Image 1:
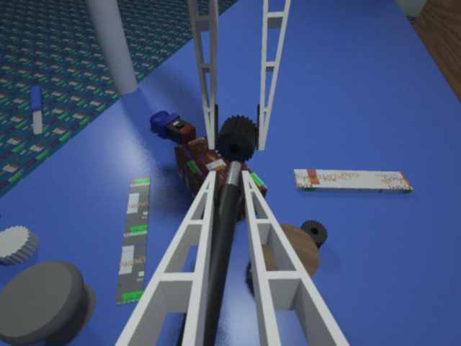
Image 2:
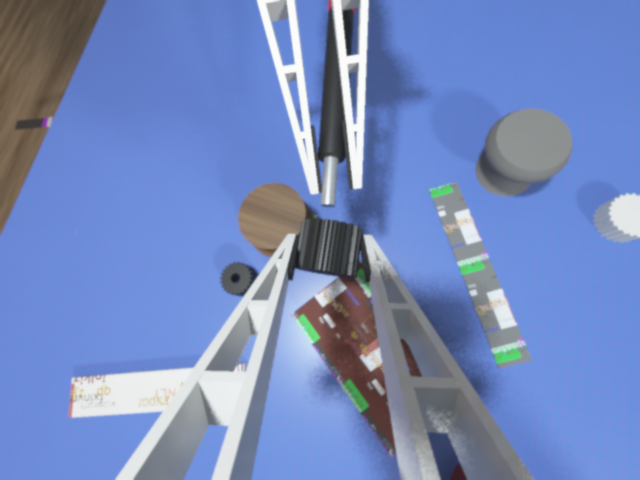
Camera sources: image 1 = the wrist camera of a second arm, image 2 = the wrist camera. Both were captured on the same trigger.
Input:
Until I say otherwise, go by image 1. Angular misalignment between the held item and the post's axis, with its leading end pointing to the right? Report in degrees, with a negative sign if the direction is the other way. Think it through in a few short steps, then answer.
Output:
Leading end at (233, 148)
20 mm back along its center line: (240, 131)
If it were straight, that would be at (238, 132)
The difference has a component of 2.0 px to the right
At about 1.36 px/mm, that's 2.0 / 1.36 = 1.5 mm
Its tail end leans asin(1.5 / 20) = 4° that way, so its leading end points to the left
Answer: -4

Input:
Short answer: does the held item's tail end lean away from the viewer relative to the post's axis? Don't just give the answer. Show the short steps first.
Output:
Leading end at (233, 148)
20 mm back along its center line: (240, 131)
If it were straight, that would be at (238, 132)
The difference has a component of 1.1 px toward the viewer
At about 1.15 px/mm, that's 1.1 / 1.15 = 1.0 mm
Its tail end leans asin(1.0 / 20) = 3° that way, so its leading end points away from the viewer
Answer: No

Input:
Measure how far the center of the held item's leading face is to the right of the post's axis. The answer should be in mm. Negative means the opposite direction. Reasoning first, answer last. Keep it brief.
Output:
Leading end at (233, 148), post at (235, 165)
Gap along the axis ≈ 10.8 mm
Pushed straight on, it lands at (231, 158)
Its miss has a component of 5.7 px to the left
Scale that way ≈ 1.55 px/mm
Offset = 5.7 / 1.55 = 3.7 mm
Answer: -3.7

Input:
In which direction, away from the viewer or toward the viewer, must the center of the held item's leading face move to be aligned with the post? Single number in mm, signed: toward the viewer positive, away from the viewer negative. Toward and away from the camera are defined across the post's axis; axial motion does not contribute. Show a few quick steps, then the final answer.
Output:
Image 1: leading end at (233, 148), post at (235, 165)
Image 2: leading end at (332, 226), post at (328, 205)
Let g be the gap along the axis, d the offset away from image 1's camera, and s the offset to the right in image 1
s ≈ -3.7 mm
In image 1 it looks 10.6 mm out along the axis: 0.67 g - 0.74 d - 0.01 s = 10.6
In image 2 it looks 9.1 mm out along the axis: 0.97 g + 0.24 d + 0.06 s = 9.1
Solving: g = 10.7 mm, d = -4.6 mm
Answer: -4.6

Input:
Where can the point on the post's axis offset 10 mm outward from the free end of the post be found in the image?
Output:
(237, 155)

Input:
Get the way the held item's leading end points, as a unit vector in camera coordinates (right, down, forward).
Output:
[-0.24, 0.69, -0.68]

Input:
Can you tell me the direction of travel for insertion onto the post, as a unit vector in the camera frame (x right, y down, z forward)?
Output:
[-0.16, 0.68, -0.72]

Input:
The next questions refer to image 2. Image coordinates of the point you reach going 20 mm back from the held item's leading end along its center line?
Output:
(325, 271)

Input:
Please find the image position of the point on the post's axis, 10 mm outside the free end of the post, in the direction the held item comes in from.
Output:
(326, 226)

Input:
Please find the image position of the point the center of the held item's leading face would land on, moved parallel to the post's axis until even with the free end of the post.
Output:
(333, 203)

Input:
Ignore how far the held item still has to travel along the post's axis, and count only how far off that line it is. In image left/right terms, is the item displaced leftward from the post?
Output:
No

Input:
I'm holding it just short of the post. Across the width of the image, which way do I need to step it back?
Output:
To the left.

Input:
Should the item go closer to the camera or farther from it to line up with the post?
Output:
Farther

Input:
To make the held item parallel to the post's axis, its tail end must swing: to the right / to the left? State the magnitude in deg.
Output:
Right, 5 deg
